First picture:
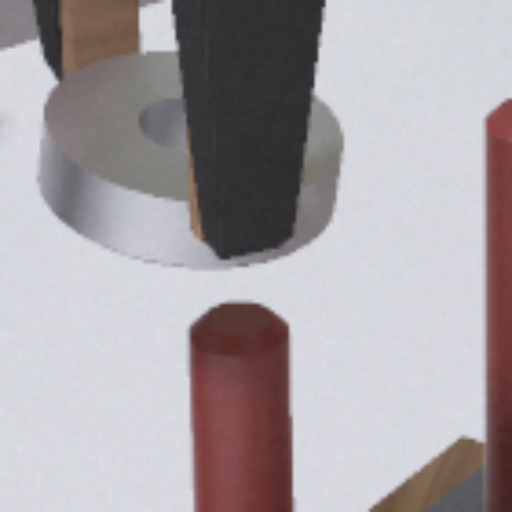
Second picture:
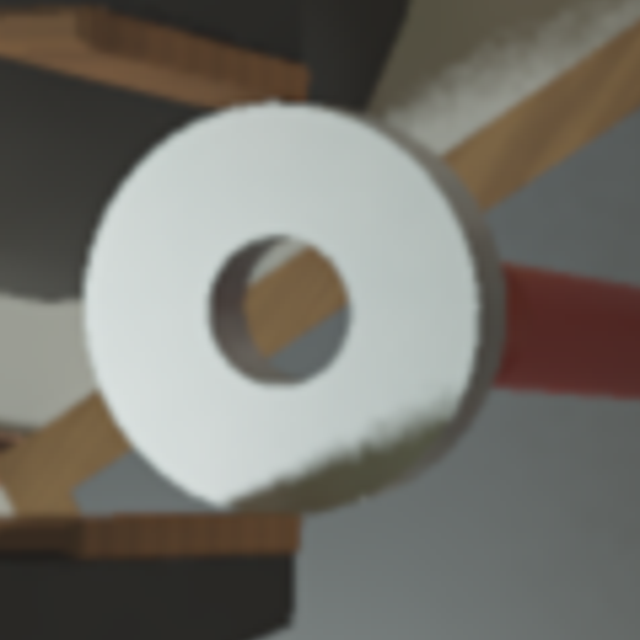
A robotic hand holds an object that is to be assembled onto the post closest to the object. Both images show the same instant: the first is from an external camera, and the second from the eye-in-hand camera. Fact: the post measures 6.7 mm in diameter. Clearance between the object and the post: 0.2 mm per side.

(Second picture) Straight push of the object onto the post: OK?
No. Swing the object's back end 5° up in the image and 7° away from the camera, pivoting on its leading end. Shift the object 3 mm toward the camera. Then guide it straight on.
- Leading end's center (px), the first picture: (186, 192)
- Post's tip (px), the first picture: (238, 318)
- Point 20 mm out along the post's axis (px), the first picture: (231, 44)
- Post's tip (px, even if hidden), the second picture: (462, 320)
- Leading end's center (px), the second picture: (315, 307)
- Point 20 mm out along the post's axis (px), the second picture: (284, 297)
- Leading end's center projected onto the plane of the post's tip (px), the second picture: (402, 318)
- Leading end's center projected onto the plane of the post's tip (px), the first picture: (190, 327)

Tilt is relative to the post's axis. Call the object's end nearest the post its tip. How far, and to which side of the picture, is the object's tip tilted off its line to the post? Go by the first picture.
8° to the left

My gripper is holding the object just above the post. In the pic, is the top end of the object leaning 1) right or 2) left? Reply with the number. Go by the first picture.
1
